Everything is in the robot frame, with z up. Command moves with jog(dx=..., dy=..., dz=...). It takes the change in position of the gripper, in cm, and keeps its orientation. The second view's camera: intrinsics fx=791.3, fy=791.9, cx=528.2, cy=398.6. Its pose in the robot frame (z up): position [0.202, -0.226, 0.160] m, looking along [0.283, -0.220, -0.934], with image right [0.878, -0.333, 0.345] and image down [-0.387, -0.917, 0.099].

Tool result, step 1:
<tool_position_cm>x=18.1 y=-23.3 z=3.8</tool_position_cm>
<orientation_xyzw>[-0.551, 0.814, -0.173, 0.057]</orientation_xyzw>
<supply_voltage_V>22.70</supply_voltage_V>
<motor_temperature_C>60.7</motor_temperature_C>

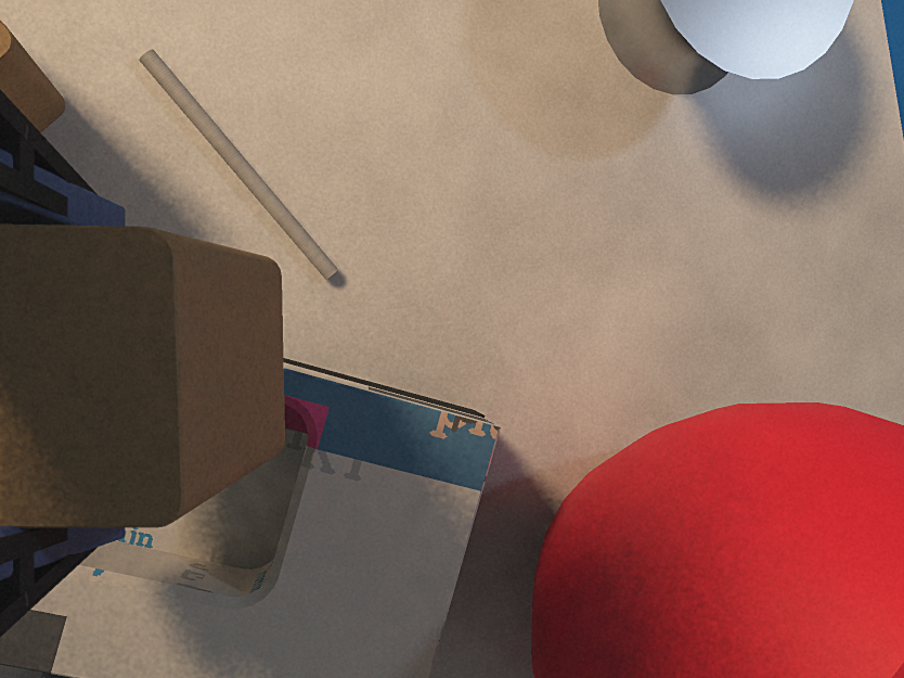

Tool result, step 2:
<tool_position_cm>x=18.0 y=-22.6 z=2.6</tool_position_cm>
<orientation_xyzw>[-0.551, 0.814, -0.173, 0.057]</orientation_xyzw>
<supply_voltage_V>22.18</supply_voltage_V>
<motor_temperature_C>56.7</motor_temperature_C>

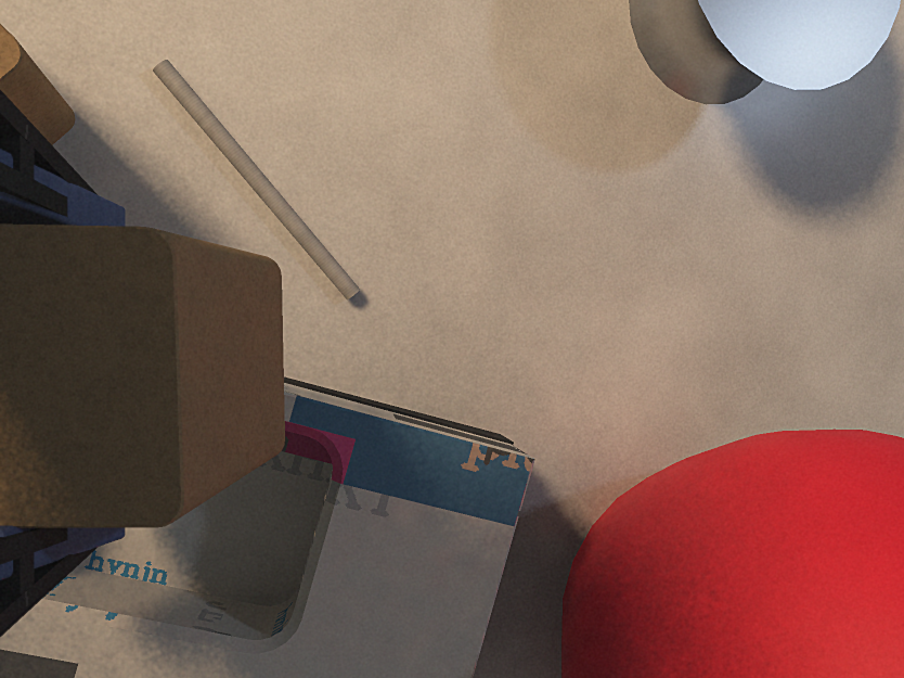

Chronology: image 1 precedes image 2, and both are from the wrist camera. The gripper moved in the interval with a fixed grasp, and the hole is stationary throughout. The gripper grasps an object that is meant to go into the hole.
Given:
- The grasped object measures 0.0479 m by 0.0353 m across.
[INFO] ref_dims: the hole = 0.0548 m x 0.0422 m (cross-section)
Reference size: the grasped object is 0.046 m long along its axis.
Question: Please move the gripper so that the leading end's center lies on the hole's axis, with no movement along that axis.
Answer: jog(dx=-1.1, dy=-2.8, dz=0.1)

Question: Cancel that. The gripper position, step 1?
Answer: x=18.1 y=-23.3 z=3.8
